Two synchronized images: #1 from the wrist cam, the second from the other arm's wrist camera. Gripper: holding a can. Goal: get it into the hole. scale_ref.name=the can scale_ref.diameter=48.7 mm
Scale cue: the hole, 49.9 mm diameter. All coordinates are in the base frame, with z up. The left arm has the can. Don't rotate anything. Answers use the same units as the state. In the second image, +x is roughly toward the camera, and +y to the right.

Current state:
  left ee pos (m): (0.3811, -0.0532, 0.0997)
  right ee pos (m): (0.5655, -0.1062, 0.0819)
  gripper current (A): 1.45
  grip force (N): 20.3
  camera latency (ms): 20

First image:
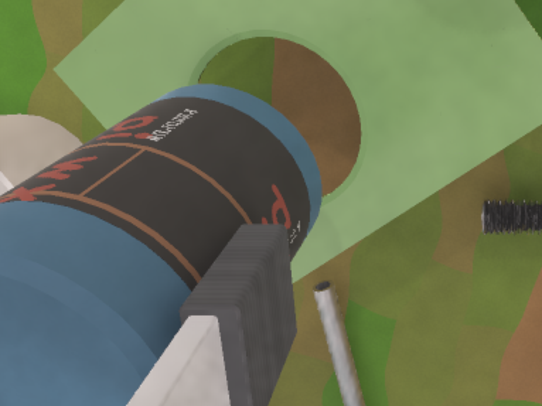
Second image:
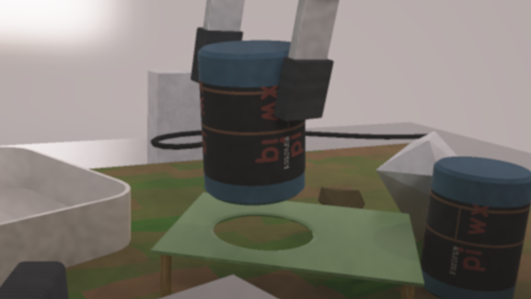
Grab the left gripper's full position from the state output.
(0.3811, -0.0532, 0.0997)

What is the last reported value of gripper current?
1.45 A
